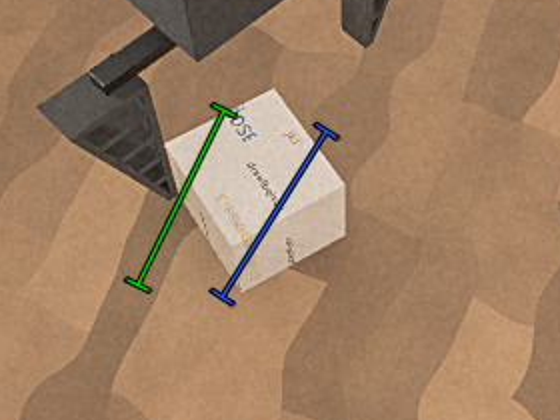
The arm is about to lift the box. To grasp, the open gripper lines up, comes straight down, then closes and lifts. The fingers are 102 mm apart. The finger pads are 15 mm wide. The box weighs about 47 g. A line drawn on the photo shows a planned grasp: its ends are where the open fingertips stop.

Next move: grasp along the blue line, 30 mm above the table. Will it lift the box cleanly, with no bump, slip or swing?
Yes.
